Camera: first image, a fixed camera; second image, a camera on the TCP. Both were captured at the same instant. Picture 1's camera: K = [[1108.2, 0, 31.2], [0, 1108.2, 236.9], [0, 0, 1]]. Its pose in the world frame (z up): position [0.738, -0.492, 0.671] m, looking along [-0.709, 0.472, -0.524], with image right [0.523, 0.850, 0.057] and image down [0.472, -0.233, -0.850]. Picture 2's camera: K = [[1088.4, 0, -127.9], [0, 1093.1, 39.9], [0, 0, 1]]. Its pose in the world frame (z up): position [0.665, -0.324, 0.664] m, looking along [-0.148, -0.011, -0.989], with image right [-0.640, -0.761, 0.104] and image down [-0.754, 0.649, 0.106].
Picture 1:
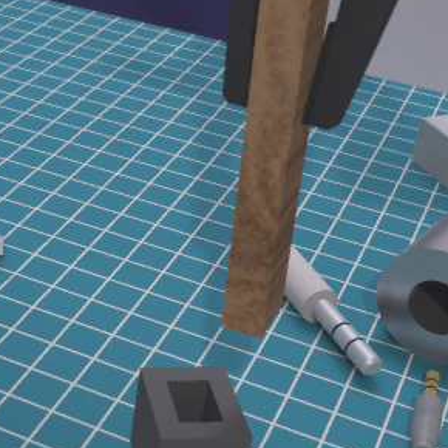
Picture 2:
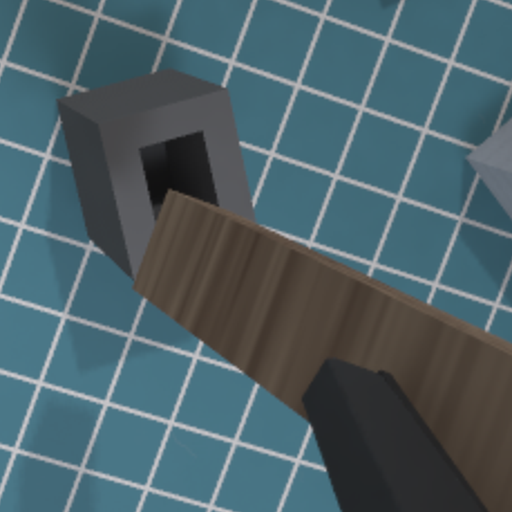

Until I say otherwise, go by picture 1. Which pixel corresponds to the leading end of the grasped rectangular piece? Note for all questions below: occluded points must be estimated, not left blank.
(251, 315)
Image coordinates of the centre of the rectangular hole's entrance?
(194, 400)
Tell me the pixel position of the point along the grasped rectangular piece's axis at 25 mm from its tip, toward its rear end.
(264, 220)
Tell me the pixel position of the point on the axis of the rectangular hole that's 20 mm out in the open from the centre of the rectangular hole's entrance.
(206, 331)
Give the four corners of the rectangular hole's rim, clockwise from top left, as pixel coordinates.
(166, 381), (208, 380), (223, 421), (179, 422)
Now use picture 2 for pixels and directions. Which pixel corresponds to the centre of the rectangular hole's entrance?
(180, 185)
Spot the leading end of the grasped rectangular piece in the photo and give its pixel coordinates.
(181, 249)
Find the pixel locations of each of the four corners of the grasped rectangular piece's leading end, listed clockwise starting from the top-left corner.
(168, 188), (230, 211), (193, 309), (131, 288)
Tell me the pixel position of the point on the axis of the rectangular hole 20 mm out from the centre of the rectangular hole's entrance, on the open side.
(237, 220)
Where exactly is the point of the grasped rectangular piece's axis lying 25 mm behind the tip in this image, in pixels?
(281, 309)
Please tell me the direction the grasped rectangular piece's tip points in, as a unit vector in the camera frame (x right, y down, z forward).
[-0.15, -0.07, 0.99]
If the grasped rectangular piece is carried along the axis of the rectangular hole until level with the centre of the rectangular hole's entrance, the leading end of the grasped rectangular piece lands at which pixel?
(120, 202)
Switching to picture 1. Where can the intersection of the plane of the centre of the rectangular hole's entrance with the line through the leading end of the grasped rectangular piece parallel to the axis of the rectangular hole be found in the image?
(235, 399)
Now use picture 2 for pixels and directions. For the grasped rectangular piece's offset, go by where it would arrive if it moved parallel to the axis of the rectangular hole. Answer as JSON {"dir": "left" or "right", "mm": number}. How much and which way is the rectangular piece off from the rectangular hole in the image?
{"dir": "left", "mm": 9.5}
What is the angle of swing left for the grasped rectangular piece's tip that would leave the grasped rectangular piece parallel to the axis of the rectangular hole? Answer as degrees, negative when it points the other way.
-3
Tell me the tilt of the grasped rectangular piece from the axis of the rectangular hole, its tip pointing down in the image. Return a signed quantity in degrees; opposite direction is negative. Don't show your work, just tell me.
2
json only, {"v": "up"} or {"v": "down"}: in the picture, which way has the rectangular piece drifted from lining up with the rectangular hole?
{"v": "down"}
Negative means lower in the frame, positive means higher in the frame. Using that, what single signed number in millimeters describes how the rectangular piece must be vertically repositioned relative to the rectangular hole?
+2.4 mm
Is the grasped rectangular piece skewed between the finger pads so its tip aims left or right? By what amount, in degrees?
Left, 3 degrees
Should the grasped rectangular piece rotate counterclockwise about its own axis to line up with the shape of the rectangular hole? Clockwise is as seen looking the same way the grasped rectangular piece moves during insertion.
Yes
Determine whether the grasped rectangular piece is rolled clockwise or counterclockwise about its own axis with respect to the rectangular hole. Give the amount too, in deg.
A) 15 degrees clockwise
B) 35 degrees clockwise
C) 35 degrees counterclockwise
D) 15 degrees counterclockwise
B
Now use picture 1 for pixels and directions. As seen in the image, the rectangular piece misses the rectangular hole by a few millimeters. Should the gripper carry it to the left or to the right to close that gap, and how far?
To the left, 9.2 mm
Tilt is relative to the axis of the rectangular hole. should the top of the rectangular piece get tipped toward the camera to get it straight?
no
